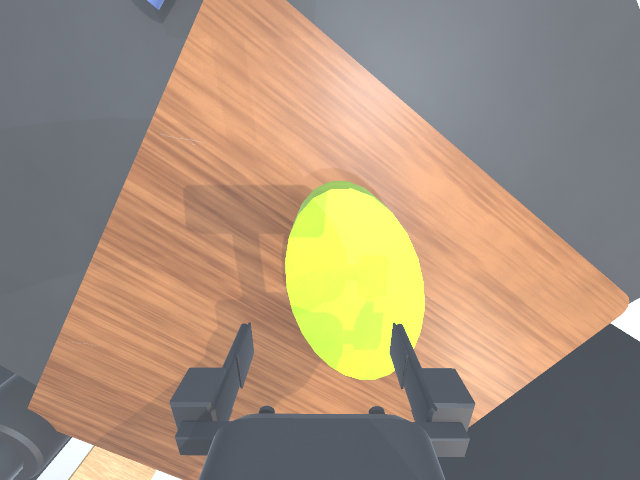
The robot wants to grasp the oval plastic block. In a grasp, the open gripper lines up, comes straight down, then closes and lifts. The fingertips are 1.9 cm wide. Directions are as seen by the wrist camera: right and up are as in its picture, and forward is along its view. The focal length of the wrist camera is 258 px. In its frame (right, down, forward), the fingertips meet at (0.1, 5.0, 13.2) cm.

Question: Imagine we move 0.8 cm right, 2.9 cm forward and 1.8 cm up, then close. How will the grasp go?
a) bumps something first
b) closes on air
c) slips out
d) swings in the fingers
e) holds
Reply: b

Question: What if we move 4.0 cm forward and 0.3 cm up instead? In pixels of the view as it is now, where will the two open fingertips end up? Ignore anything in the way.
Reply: (268, 309) and (374, 310)

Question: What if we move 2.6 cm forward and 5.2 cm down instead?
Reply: (263, 405) and (379, 405)

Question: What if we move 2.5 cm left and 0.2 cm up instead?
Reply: (204, 334) and (342, 334)

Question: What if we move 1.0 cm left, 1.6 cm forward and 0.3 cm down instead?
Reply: (242, 331) and (365, 332)
